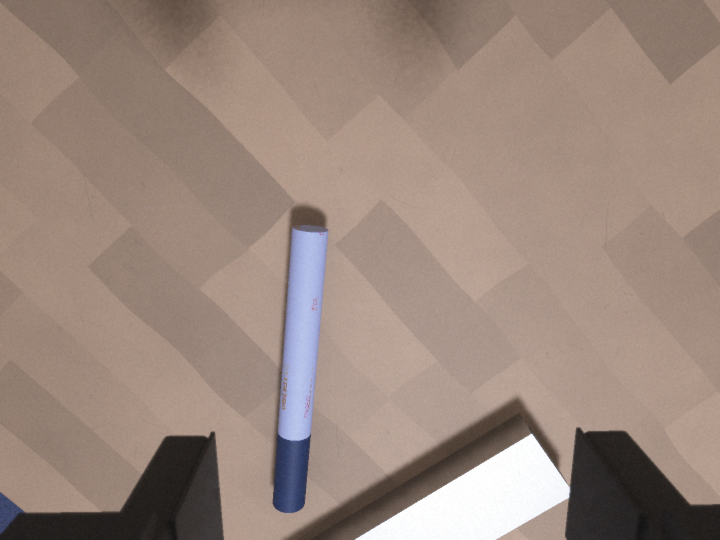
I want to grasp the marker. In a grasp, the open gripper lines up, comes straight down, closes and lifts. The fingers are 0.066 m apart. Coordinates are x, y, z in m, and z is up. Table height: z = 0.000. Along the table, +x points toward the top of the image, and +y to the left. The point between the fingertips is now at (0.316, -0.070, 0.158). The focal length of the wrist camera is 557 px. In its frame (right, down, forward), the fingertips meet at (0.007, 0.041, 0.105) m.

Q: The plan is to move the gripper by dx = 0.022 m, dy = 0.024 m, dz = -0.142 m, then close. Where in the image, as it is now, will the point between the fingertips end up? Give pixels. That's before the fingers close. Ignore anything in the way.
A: (315, 228)

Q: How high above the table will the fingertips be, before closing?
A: 0.016 m

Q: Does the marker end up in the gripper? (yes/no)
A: no

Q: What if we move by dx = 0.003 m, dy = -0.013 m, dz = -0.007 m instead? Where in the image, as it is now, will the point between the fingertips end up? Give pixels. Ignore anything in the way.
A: (457, 450)

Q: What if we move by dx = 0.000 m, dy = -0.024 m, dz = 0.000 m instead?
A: (523, 484)

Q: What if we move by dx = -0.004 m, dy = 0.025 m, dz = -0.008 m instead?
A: (267, 479)

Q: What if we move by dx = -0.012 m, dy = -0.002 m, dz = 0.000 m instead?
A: (405, 536)

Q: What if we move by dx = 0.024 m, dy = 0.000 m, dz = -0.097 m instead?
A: (376, 248)
